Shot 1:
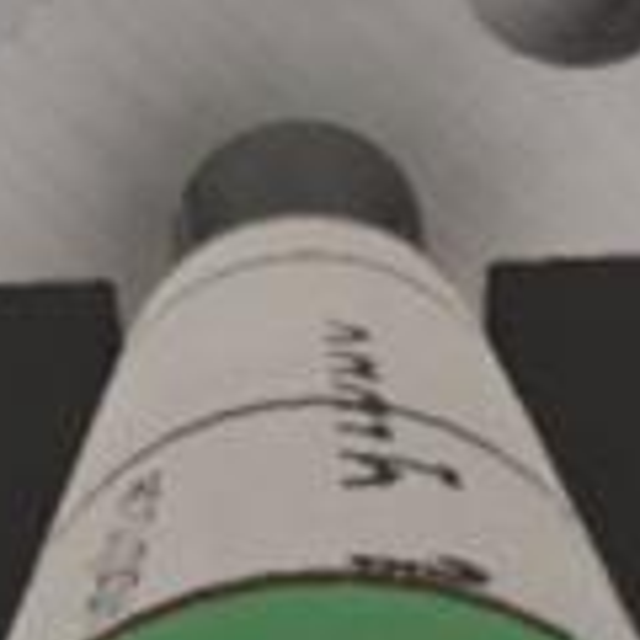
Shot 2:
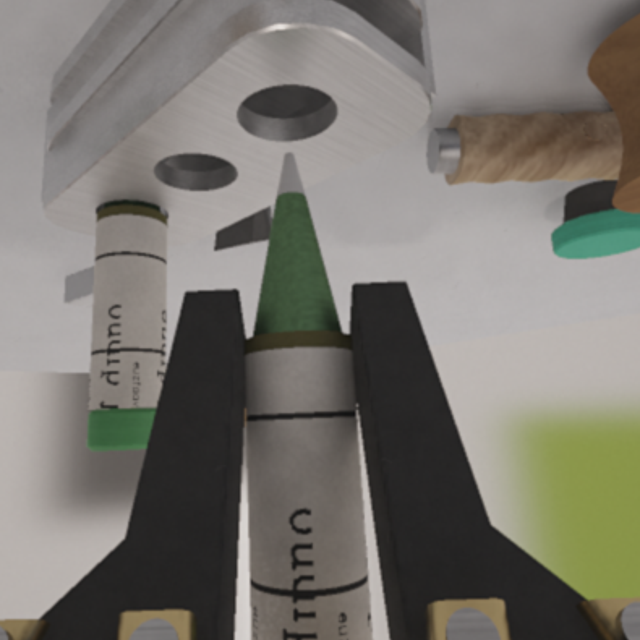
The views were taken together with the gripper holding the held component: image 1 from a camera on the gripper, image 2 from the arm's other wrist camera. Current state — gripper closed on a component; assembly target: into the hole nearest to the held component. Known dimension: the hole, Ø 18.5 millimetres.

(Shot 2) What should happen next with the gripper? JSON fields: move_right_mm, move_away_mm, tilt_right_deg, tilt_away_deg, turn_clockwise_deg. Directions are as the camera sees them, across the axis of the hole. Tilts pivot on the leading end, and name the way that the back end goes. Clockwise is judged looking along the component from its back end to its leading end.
{"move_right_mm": 0.0, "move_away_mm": 0.0, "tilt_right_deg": 0, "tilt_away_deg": 0, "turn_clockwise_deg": 0}
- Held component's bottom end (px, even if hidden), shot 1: (299, 267)
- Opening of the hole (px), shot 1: (298, 248)
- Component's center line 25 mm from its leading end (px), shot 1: (303, 352)
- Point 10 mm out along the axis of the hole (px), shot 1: (299, 273)
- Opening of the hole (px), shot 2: (287, 115)
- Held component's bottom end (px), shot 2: (289, 154)
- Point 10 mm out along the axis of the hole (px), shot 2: (289, 166)
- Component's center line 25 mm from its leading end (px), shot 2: (295, 290)
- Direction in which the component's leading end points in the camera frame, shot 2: [-0.04, -0.97, 0.23]
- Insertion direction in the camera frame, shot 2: [-0.04, -0.97, 0.23]
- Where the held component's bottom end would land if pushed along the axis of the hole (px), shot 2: (287, 115)
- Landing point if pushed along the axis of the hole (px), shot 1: (298, 248)
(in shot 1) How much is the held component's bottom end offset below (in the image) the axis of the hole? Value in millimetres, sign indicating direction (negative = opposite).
0.0
